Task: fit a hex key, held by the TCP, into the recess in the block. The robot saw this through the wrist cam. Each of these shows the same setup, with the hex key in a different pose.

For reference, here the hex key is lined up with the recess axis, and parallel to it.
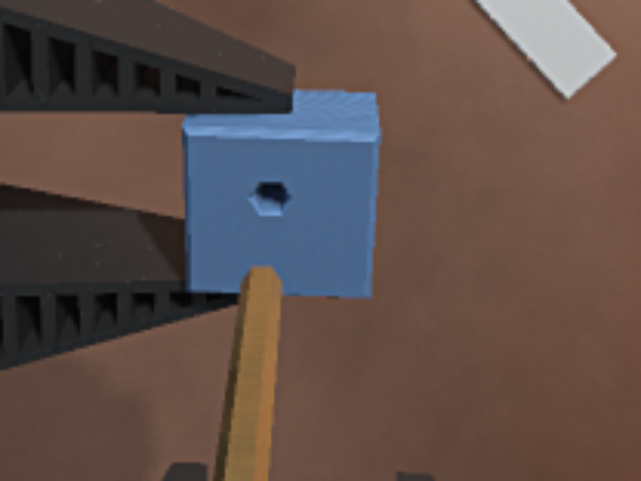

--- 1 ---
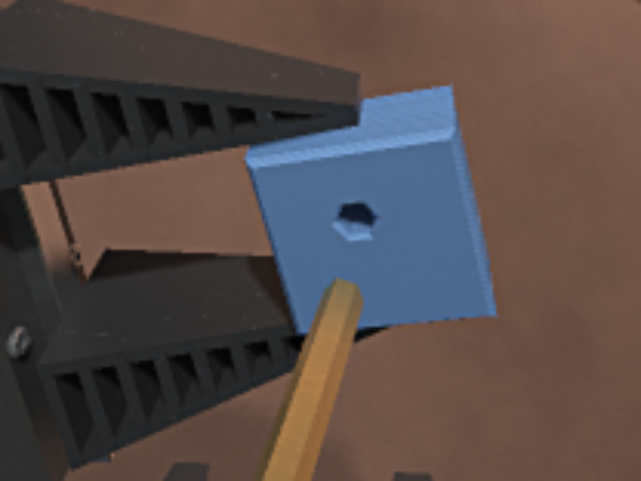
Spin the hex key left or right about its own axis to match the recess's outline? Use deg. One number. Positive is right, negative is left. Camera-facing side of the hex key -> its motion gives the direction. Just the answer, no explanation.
-21
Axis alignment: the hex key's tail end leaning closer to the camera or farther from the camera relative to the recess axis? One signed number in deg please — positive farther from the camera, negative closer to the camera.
0
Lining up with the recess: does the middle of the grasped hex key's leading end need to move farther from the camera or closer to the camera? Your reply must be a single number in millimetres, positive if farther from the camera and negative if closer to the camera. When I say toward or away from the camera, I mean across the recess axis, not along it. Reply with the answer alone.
-5
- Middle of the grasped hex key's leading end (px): (345,293)
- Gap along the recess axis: 11 mm

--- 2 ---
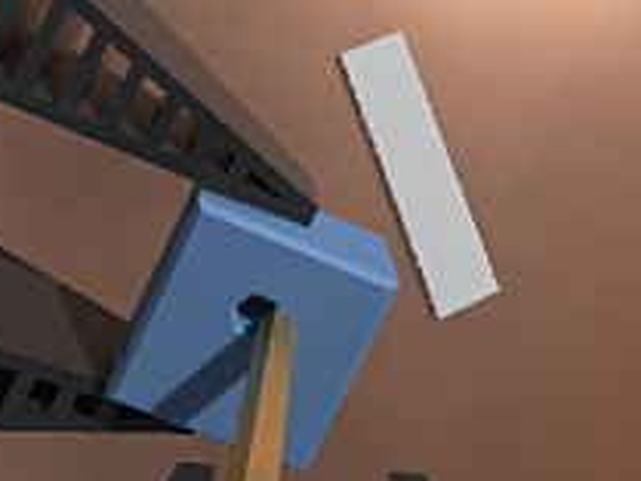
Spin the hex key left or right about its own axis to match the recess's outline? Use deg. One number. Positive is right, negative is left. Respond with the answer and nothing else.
1
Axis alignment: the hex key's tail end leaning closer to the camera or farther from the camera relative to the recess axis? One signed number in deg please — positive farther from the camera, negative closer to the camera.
-2
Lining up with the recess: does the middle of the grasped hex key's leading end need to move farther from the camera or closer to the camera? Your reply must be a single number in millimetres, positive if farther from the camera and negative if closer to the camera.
-2
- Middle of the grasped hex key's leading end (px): (278,326)
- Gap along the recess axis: 1 mm
